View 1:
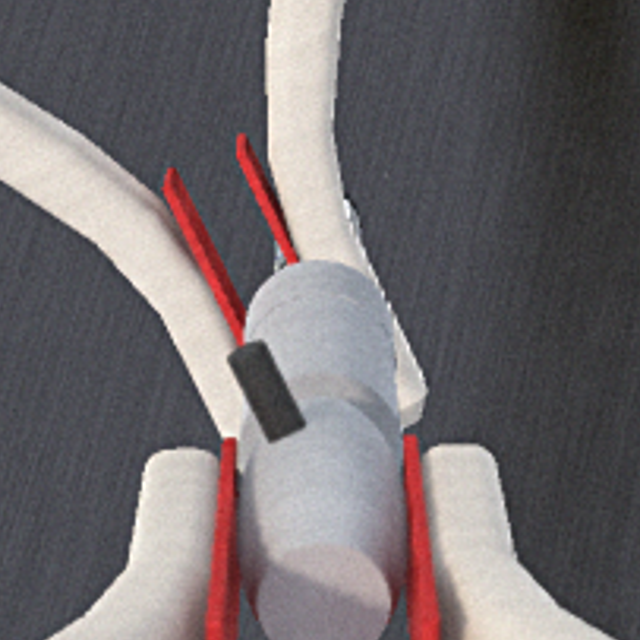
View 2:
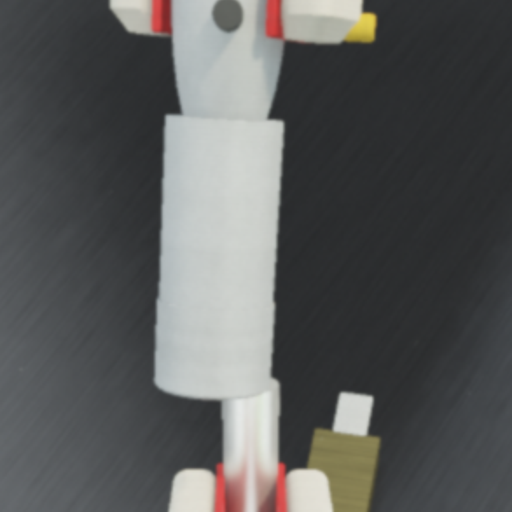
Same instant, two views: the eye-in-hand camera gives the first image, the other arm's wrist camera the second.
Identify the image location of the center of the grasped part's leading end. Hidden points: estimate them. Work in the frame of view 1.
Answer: [318, 330]

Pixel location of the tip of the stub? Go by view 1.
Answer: [331, 459]

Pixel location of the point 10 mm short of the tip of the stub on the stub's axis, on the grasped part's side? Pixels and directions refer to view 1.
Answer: [333, 491]

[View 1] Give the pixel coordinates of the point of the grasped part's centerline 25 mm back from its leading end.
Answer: [320, 445]

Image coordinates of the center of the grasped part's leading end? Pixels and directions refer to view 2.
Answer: [212, 386]

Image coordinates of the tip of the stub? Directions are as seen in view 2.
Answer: [250, 384]

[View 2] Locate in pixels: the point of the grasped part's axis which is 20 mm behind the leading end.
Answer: [221, 183]

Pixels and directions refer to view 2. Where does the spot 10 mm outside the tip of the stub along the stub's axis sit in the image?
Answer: [250, 295]

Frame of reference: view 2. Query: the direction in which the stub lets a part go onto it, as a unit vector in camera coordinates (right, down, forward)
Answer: [0.00, 0.91, 0.41]

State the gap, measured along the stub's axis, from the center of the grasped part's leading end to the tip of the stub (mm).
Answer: 3.5

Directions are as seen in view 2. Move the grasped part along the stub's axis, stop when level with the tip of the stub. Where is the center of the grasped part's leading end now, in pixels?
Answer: [212, 419]

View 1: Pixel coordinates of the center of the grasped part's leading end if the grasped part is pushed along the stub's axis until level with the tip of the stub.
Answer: [318, 321]

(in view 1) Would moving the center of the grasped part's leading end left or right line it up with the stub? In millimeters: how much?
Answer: 1.0 mm right

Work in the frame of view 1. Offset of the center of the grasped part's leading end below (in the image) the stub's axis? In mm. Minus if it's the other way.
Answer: -11.3

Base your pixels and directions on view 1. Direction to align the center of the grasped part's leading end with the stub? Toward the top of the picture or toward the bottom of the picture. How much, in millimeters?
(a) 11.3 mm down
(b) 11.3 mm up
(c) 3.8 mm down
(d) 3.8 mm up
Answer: a

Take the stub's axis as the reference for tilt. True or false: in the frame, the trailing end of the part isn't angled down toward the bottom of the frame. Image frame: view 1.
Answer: False

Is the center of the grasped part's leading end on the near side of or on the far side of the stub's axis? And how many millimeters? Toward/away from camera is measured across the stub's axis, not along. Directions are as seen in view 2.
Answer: 10.6 mm to the near side
